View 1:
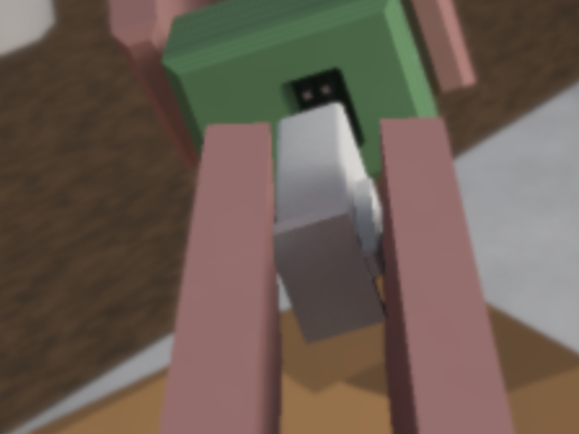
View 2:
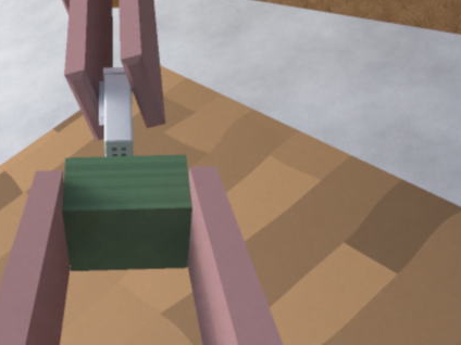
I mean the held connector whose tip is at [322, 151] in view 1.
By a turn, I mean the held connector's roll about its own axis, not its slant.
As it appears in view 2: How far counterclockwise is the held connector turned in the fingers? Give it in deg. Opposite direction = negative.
-16
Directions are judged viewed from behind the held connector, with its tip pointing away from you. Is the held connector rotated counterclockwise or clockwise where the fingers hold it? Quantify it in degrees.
16° counterclockwise
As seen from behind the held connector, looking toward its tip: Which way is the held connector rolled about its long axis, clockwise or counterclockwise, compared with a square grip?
counterclockwise
